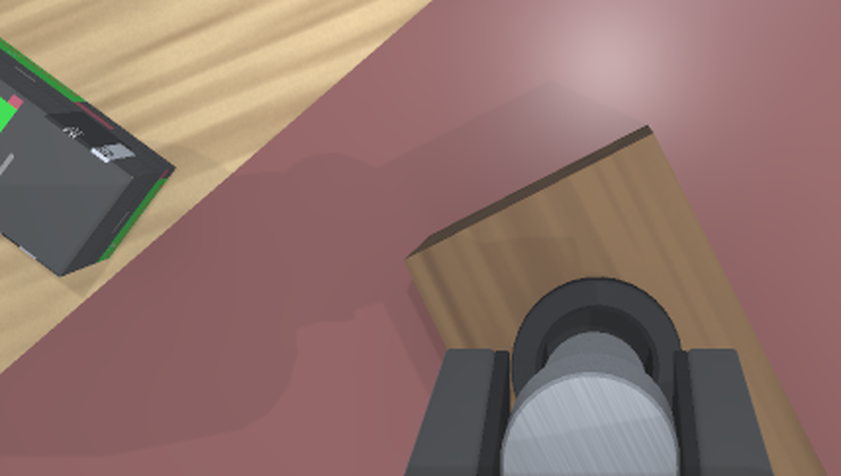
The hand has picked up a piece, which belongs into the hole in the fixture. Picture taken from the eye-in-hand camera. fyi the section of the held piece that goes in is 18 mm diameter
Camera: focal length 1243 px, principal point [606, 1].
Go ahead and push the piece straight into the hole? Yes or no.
Yes. It's lined up and straight, so push it straight in.
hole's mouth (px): [597, 367]
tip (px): [594, 385]
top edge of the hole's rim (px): [597, 310]
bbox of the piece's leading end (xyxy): [542, 332, 646, 437]
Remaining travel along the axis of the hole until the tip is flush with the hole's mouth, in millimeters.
Unclear when looking along the axis: about 2 to 26 mm. A side view would settle it.
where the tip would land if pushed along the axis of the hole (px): [594, 371]
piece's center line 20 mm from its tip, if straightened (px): [592, 417]
